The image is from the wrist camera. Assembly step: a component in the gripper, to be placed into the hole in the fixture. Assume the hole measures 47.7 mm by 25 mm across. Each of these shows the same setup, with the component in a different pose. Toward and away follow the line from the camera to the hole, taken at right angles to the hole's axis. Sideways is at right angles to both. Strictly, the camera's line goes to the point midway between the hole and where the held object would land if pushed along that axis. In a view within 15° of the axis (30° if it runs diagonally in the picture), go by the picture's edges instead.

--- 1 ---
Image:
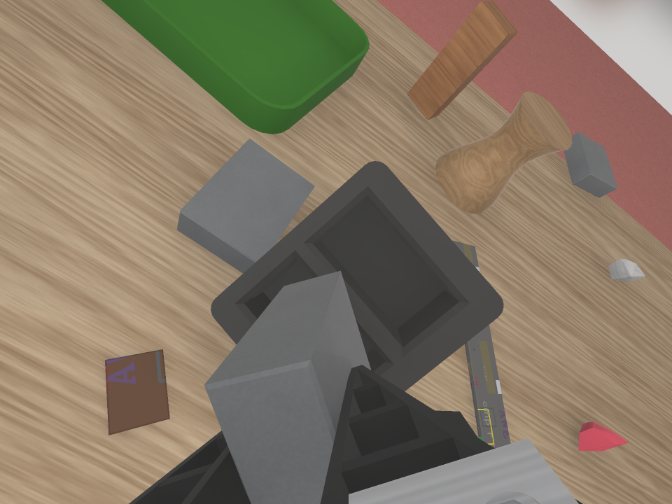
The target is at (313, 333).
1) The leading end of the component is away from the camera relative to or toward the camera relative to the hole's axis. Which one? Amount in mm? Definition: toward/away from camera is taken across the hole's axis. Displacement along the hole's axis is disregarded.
4 mm toward

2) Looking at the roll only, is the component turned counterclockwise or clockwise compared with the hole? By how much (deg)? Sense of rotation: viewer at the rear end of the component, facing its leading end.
25° clockwise

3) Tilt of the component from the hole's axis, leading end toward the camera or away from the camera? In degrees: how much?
7° toward
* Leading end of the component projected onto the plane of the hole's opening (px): (334, 329)

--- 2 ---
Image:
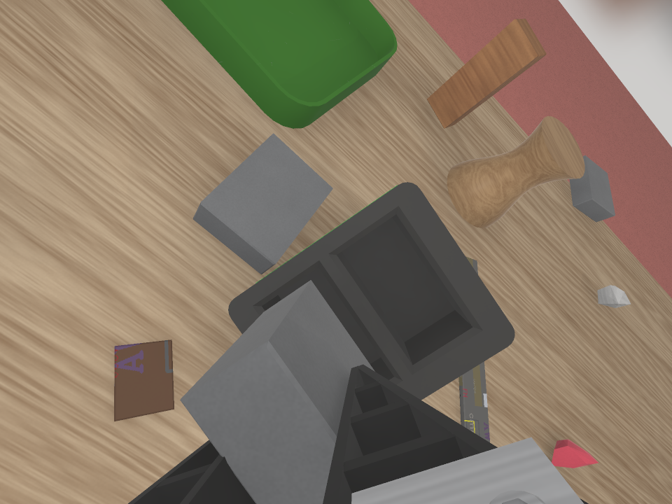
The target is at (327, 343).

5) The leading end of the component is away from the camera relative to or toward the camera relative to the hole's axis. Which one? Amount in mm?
3 mm toward

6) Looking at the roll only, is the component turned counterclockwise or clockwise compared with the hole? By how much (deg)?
0°

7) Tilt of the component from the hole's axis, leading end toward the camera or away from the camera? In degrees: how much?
0°
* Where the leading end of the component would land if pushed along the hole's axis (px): (327, 336)

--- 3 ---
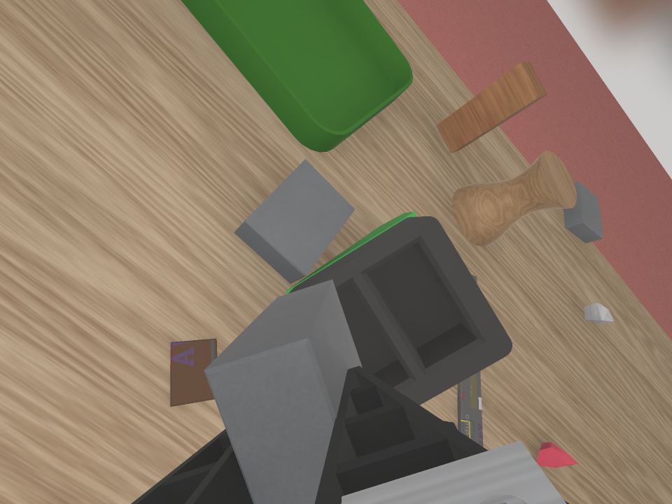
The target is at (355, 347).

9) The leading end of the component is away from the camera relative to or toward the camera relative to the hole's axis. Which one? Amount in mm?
11 mm toward

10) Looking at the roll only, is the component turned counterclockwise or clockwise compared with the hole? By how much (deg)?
13° clockwise

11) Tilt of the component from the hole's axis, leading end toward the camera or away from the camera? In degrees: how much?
1° toward
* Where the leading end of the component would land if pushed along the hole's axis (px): (332, 318)

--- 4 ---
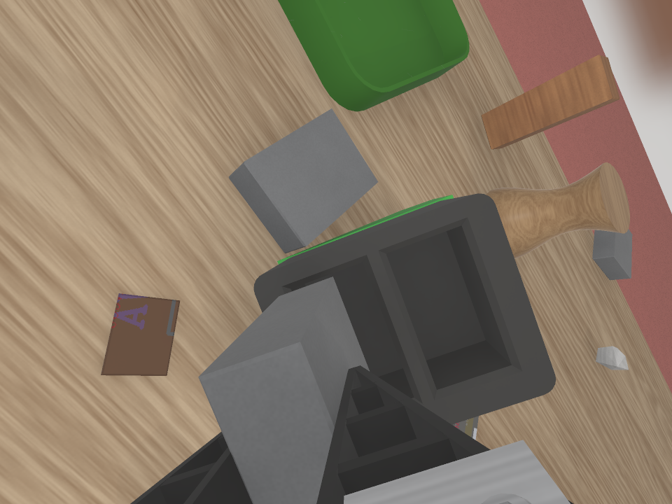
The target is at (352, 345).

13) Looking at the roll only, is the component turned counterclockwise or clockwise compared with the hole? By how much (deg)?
0°

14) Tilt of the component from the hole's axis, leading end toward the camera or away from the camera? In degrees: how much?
2° toward
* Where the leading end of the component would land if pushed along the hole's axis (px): (329, 344)

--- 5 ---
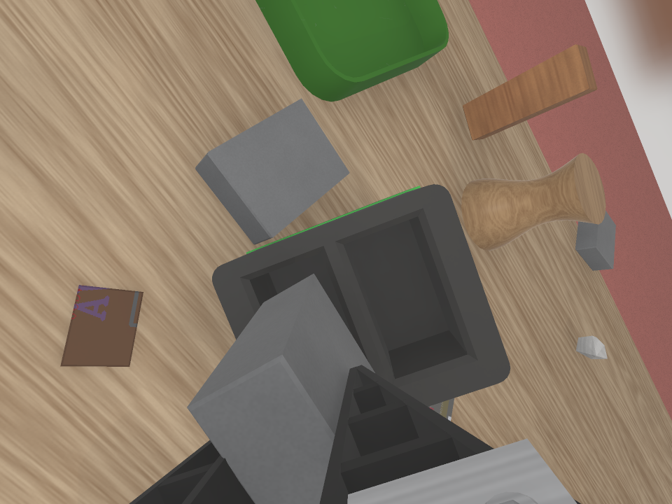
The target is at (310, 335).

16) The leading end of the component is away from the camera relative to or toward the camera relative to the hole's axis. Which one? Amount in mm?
0 mm

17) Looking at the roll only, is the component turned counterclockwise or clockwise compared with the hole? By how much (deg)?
10° counterclockwise

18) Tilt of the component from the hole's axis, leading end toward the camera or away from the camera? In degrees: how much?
3° toward
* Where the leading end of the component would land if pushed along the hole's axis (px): (323, 339)

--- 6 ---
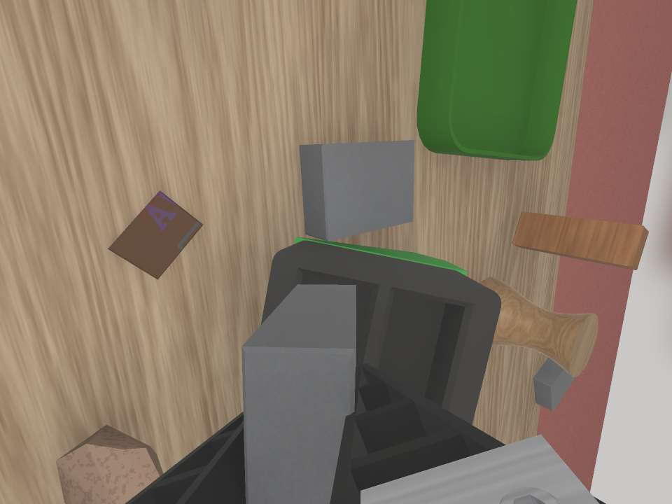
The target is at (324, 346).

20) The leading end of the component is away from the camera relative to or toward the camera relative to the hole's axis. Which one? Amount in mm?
4 mm toward

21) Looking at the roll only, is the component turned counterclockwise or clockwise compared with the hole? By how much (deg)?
11° counterclockwise

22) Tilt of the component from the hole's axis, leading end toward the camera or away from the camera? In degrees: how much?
0°
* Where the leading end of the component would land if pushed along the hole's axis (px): (329, 336)

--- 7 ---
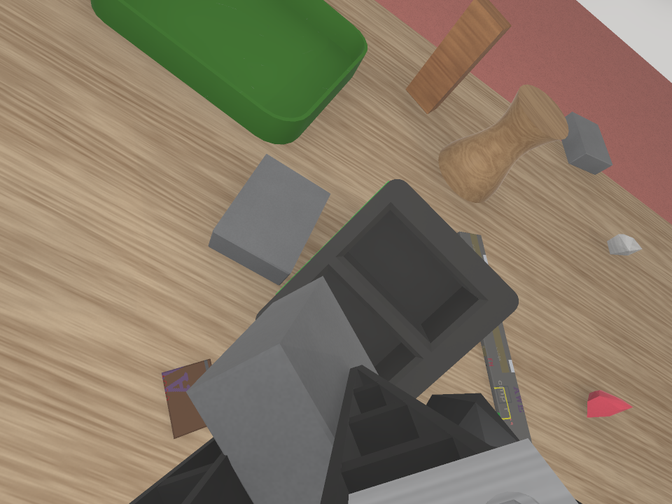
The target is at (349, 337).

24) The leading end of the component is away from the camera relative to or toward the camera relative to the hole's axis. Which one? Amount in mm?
5 mm toward

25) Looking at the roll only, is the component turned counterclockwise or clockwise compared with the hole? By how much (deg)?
16° clockwise

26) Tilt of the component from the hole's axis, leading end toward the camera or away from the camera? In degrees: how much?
1° toward
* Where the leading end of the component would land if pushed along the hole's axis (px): (335, 321)

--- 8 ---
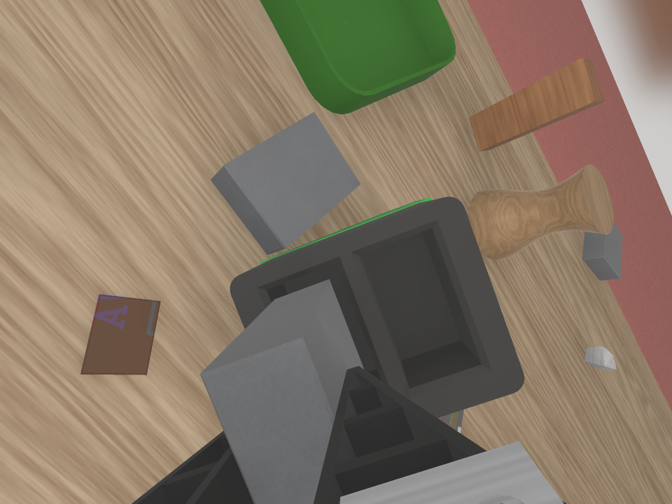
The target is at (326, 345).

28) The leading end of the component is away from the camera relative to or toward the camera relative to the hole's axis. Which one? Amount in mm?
0 mm

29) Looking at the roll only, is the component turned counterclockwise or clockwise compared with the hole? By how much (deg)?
0°

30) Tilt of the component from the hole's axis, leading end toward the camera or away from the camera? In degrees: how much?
0°
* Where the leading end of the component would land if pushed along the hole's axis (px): (326, 345)
